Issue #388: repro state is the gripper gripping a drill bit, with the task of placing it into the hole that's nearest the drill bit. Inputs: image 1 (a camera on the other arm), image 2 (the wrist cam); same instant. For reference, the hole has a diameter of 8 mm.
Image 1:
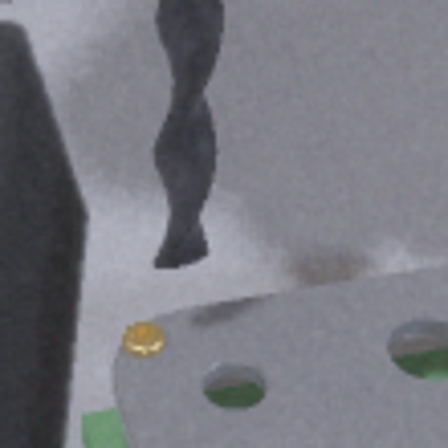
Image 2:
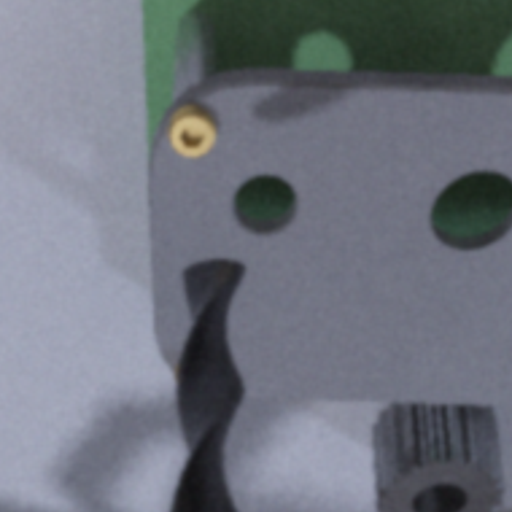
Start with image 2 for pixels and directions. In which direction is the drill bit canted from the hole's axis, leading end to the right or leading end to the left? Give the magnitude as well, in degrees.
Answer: 0 degrees
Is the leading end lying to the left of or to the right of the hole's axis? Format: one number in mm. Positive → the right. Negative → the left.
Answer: -6.0
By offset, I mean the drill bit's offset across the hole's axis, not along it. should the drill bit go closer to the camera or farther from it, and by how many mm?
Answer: farther from the camera, 5.5 mm
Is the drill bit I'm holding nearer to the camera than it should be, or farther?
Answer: It's nearer than it should be.
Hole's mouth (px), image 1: (234, 384)
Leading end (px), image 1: (180, 257)
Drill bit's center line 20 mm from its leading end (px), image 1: (185, 127)
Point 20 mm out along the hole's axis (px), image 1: (243, 267)
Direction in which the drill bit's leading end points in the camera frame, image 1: [-0.11, 0.74, 0.66]
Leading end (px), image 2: (214, 271)
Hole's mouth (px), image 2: (265, 205)
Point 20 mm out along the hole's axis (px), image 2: (265, 321)
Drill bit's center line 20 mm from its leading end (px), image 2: (210, 405)
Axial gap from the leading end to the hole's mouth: 18.2 mm
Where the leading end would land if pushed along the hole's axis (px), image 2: (217, 165)
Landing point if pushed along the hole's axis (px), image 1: (175, 364)
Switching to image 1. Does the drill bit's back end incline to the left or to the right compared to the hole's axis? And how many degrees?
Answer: 0 degrees
